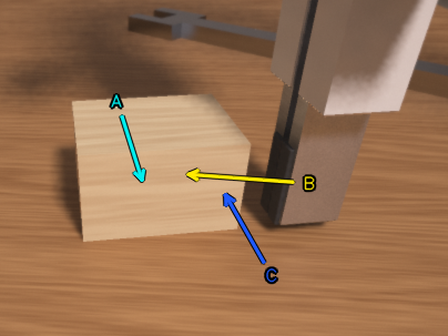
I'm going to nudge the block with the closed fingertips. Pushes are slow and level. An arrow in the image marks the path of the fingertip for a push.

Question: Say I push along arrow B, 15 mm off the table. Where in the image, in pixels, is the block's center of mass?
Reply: [151, 162]

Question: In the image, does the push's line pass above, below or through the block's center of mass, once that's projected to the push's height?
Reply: Through it

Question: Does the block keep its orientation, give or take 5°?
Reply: Yes
